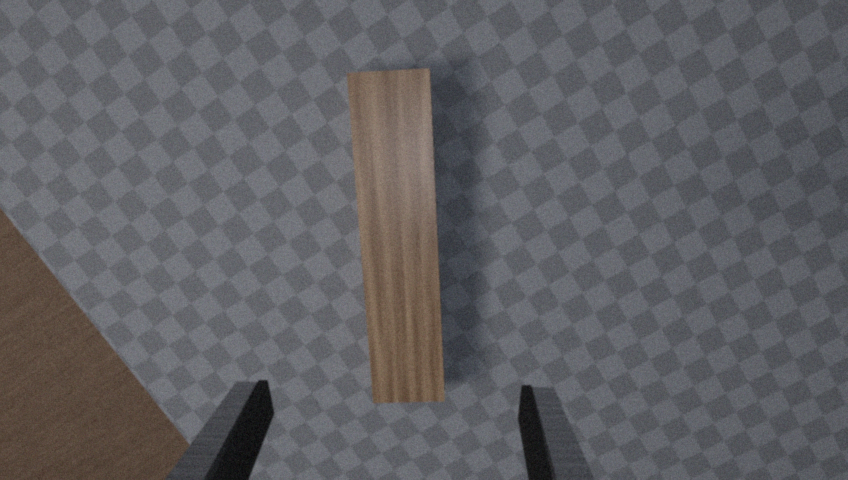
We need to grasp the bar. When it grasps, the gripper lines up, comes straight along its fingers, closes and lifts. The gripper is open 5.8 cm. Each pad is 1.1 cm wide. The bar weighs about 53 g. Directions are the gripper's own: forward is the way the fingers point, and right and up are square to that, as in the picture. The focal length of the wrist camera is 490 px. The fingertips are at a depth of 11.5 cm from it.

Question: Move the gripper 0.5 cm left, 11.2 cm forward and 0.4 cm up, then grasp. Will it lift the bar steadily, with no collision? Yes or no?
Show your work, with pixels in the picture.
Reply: Open fingertips: [338, 197] and [472, 197]
Their height above the table: 2.2 cm
Way in: clear.
Between the pads: nothing. They close 0.4 cm short of it.
Answer: No

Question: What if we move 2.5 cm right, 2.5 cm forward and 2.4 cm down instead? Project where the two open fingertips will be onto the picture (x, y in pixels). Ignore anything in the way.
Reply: [391, 394] and [584, 398]

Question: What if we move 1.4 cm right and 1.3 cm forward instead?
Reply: [342, 360] and [569, 364]
